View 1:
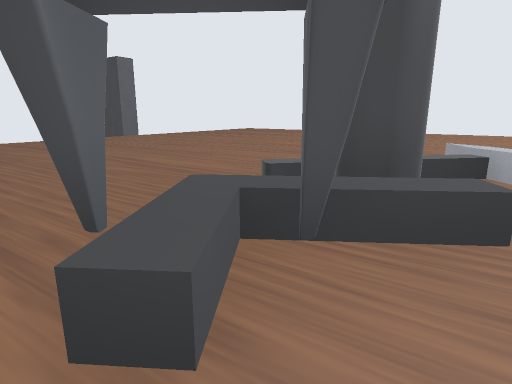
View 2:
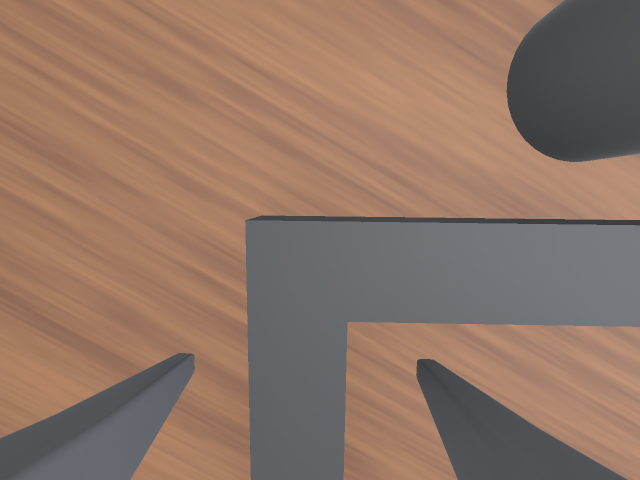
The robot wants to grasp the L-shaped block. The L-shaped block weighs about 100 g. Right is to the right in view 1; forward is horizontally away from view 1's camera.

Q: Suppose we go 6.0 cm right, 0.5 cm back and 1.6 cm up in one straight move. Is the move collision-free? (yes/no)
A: no
